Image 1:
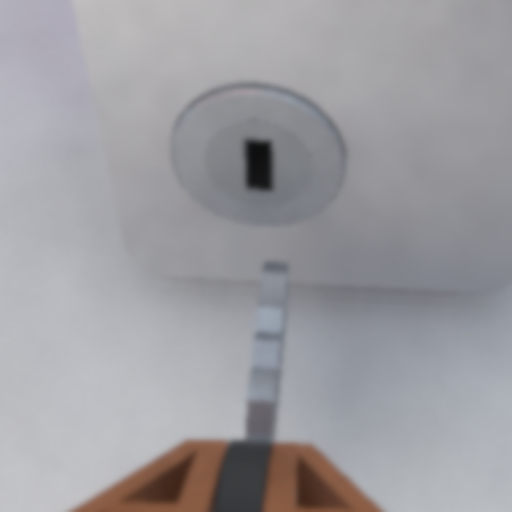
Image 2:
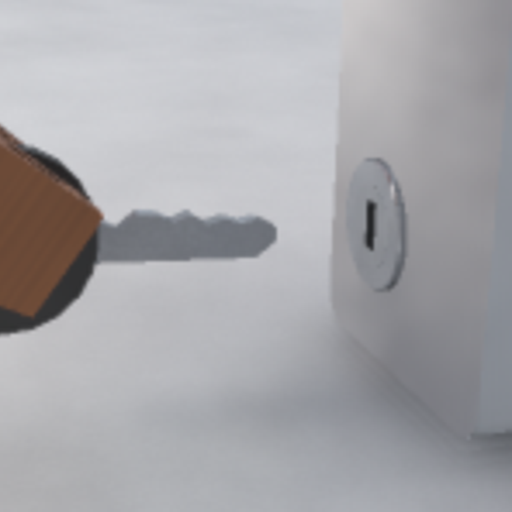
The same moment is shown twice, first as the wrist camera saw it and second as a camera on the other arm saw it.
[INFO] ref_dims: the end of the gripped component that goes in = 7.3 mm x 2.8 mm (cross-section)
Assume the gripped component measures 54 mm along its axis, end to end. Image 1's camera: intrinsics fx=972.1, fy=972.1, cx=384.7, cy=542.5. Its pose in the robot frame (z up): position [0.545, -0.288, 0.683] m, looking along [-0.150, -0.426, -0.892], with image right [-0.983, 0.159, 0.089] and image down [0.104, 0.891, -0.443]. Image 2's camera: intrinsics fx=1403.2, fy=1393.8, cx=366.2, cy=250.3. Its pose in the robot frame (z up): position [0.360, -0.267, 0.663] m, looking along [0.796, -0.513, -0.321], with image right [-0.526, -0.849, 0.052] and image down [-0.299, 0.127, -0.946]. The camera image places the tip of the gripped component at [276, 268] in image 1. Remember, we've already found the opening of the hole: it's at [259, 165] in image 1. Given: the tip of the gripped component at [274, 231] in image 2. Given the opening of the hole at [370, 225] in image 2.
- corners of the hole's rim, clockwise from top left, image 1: [243, 138], [272, 140], [273, 191], [246, 189]
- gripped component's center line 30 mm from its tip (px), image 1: [253, 494]
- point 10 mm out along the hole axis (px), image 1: [255, 227]
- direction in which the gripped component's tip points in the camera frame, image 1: [0.02, -0.88, 0.48]
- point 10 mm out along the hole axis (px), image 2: [311, 229]
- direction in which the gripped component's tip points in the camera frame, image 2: [0.93, -0.03, 0.37]
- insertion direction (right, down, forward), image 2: [0.92, -0.08, 0.39]
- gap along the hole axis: 17.2 mm
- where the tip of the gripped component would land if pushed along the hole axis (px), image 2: [378, 223]
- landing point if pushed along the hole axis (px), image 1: [282, 159]
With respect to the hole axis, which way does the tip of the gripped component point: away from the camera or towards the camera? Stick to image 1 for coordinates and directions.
away
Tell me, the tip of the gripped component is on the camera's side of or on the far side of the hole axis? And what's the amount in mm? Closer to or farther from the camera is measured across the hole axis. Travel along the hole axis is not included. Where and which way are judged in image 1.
camera's side, 1.4 mm
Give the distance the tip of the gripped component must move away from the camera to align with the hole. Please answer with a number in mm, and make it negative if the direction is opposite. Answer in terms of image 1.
1.4
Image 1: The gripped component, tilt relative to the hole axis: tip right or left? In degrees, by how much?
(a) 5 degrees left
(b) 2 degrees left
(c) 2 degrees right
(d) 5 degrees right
c
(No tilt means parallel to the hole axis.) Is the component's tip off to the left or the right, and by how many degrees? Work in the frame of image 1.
The right, 2°
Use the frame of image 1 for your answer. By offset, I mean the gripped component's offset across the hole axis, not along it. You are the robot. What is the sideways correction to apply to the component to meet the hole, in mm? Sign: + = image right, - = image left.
-2.7 mm
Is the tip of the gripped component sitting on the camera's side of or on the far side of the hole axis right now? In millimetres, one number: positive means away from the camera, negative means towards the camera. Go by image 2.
-3.1
